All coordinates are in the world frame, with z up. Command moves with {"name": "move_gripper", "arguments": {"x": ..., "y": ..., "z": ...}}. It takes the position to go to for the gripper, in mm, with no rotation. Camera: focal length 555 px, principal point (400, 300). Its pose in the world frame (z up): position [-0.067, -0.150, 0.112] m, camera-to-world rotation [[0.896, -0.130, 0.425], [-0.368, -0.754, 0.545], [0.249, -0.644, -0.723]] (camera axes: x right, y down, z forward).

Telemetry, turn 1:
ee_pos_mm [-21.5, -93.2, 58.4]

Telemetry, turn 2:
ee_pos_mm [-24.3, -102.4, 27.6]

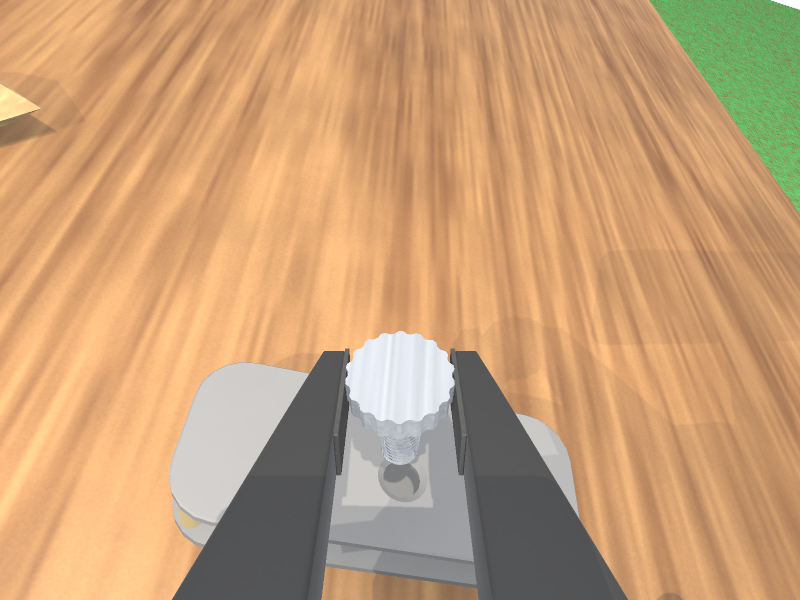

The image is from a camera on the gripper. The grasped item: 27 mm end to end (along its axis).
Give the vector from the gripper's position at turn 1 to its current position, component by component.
[-2.8, -9.2, -30.8]
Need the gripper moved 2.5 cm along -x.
{"name": "move_gripper", "arguments": {"x": -49.3, "y": -102.4, "z": 27.6}}
